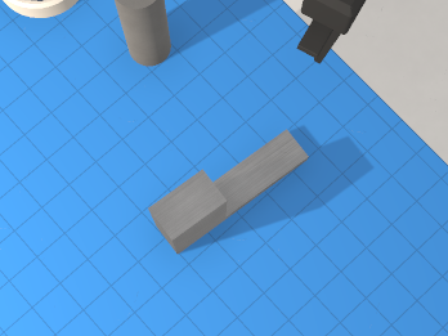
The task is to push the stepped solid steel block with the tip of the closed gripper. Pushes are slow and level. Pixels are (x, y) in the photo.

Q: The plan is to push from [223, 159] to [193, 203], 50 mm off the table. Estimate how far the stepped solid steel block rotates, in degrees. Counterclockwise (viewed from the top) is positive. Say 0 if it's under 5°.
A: 14
